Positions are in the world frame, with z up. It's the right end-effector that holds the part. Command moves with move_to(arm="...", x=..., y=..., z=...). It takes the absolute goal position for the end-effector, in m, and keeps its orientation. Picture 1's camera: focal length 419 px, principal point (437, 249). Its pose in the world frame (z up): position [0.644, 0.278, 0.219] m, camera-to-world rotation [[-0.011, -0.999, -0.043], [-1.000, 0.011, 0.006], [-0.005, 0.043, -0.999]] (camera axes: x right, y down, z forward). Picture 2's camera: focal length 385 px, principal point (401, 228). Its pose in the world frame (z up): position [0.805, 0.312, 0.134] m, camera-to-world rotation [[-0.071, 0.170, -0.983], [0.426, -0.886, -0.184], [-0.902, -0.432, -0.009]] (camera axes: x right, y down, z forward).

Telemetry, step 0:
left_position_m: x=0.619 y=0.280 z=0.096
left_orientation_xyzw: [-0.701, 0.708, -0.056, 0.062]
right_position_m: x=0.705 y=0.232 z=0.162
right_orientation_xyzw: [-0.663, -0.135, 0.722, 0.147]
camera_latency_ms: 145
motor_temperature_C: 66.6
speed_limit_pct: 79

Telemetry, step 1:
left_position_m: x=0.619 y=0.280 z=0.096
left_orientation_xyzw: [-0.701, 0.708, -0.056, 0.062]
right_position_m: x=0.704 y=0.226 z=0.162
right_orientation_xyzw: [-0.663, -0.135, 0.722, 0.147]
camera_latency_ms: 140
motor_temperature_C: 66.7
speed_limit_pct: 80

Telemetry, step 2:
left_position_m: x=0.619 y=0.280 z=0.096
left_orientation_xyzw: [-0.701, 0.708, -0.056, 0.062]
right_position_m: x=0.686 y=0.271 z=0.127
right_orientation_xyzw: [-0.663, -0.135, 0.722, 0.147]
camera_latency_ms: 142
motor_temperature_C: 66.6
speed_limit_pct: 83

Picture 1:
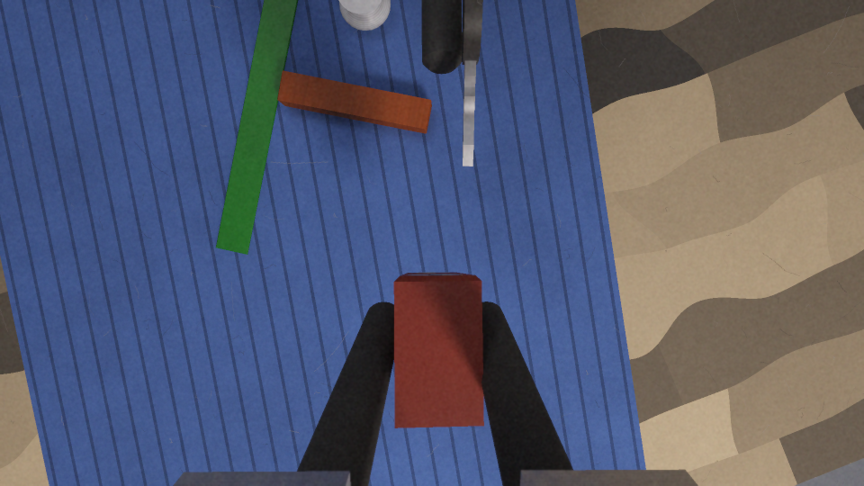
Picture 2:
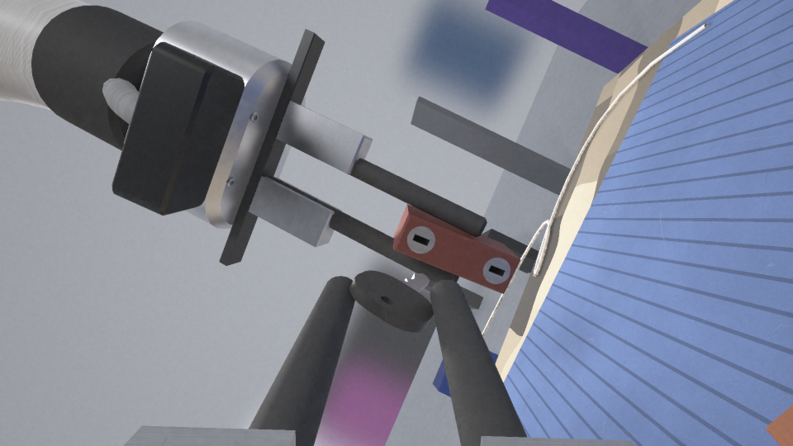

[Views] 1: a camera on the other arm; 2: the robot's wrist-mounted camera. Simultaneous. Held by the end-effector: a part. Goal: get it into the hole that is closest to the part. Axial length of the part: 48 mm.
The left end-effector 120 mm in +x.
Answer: move_to(arm="left", x=0.739, y=0.280, z=0.096)
